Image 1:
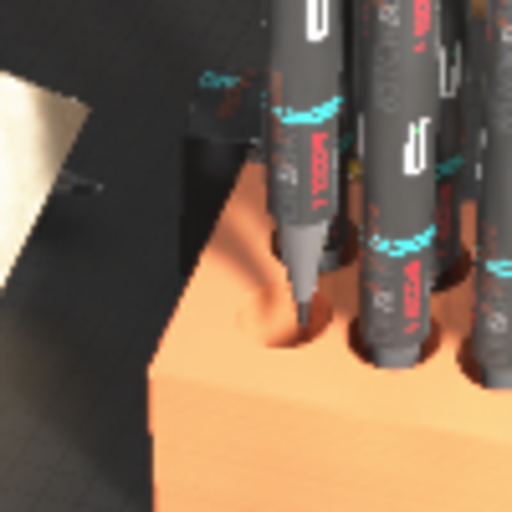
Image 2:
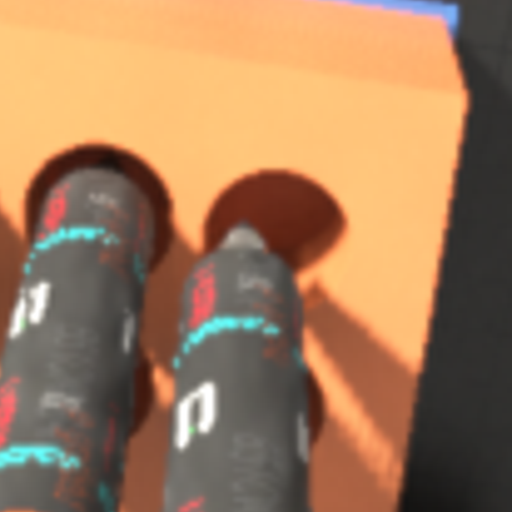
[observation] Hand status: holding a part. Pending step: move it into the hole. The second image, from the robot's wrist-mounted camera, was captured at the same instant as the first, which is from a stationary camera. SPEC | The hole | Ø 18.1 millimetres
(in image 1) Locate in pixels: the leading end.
(302, 324)
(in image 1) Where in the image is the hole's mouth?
(284, 315)
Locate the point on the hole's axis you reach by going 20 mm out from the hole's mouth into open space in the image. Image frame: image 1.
(283, 234)
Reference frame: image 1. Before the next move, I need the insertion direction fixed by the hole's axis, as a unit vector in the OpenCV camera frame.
[0.07, 0.64, 0.76]
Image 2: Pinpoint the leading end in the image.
(244, 225)
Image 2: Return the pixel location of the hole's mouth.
(276, 243)
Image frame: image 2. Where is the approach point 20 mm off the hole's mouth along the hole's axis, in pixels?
(276, 295)
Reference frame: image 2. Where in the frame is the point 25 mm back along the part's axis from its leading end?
(242, 291)
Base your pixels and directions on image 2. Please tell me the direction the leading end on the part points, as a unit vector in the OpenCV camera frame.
[-0.07, -0.47, 0.88]
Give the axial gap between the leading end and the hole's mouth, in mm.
0.1
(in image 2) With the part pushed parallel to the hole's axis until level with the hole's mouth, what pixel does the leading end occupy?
(244, 225)
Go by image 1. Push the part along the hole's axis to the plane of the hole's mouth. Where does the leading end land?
(302, 325)
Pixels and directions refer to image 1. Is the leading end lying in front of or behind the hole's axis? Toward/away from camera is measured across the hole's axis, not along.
In front
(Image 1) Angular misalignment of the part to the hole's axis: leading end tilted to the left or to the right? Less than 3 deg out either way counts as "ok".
ok
